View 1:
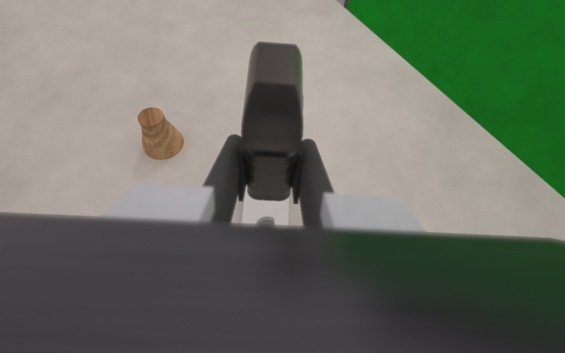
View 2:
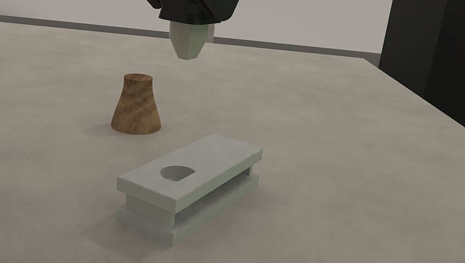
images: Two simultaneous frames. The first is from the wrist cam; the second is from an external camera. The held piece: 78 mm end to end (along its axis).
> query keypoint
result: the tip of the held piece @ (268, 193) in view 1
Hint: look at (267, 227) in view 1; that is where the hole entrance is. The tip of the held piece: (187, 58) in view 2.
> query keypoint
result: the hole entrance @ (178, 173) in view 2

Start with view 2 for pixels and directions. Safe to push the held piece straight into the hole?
Yes. It's lined up and straight, so push it straight in.
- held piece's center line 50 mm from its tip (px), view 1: (272, 129)
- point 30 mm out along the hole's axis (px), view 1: (268, 209)
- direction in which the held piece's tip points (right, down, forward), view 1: [-0.06, 0.49, 0.87]
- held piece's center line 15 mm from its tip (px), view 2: (190, 19)
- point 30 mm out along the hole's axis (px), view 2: (183, 107)
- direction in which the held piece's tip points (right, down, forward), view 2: [-0.11, 0.93, 0.34]
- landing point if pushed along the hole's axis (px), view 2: (178, 173)
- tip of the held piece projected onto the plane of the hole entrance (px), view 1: (267, 227)

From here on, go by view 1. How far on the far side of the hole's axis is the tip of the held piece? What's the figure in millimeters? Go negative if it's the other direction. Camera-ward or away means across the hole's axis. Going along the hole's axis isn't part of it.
0.0
